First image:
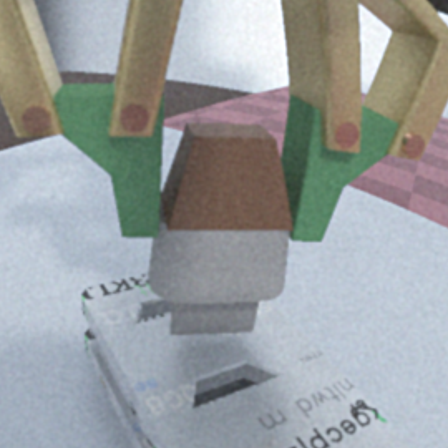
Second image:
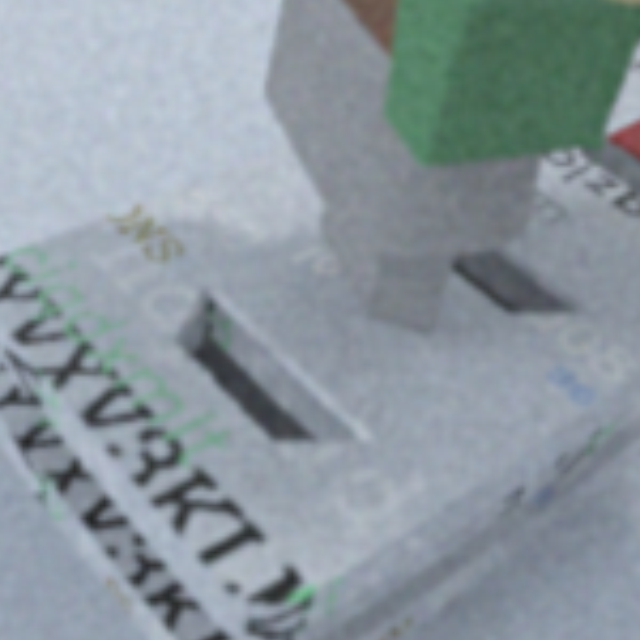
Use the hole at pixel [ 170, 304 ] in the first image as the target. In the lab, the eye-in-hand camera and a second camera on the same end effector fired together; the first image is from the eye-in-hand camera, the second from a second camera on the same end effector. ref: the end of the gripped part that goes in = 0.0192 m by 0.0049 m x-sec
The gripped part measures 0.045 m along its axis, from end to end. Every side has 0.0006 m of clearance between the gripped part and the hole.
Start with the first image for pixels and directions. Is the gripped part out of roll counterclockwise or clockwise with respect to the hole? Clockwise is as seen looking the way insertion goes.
Clockwise
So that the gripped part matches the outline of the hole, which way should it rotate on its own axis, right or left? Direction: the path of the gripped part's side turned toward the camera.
Right
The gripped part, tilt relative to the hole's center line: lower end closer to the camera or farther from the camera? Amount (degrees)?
1 degree farther
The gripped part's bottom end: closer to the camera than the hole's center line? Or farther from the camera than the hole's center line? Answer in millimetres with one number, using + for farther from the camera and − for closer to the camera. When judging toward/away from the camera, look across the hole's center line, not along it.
-10.8
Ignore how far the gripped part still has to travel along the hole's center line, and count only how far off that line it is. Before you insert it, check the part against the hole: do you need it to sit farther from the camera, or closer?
Farther
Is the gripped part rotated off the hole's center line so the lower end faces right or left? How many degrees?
1 degree right
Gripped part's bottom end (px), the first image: (210, 327)
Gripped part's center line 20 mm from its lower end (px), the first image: (219, 251)
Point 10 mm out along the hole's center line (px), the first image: (173, 271)
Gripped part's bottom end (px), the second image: (366, 269)
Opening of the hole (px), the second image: (255, 373)
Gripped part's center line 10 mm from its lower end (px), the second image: (384, 180)
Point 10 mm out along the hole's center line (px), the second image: (266, 283)
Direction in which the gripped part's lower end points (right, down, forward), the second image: [-0.01, 0.79, 0.62]
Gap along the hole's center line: 3.0 mm
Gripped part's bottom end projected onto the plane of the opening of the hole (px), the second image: (361, 294)
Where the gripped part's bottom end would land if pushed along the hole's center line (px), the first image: (208, 337)
